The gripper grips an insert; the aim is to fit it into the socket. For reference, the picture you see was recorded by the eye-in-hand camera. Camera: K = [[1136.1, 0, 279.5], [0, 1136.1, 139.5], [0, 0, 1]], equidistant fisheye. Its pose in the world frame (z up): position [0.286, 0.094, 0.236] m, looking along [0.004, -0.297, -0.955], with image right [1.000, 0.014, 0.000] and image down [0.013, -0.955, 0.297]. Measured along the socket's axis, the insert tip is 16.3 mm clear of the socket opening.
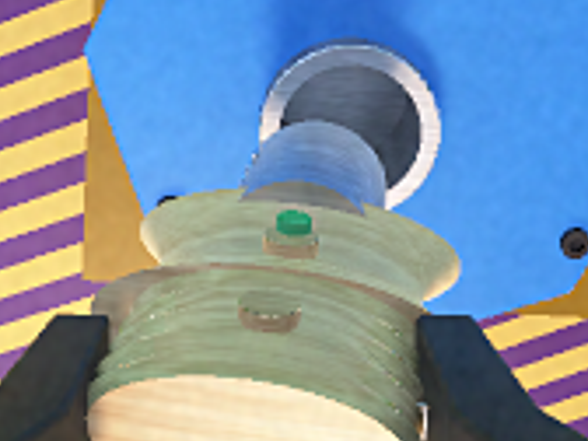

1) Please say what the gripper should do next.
Tilt the insert's back end 7 degrees right, pivoting on its tip. Move the insert 6.7 mm right and 2.5 mm towards the camera. Then guide it straight in.

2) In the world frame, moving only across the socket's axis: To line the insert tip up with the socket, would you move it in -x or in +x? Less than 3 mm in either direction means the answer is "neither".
+x

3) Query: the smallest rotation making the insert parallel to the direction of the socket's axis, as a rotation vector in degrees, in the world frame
[0, 7, 0]

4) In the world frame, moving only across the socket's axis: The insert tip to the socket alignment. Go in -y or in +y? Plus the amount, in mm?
+y, 3.6 mm

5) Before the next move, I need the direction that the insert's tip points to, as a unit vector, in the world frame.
[0.12, 0.00, -0.99]
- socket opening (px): (350, 134)
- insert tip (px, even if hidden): (316, 187)
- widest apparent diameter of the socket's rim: 143 px
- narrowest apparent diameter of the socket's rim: 136 px
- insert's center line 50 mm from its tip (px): (276, 333)
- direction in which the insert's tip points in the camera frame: [0.12, -0.29, 0.95]
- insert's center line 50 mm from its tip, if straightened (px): (329, 335)
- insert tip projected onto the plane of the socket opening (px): (313, 154)
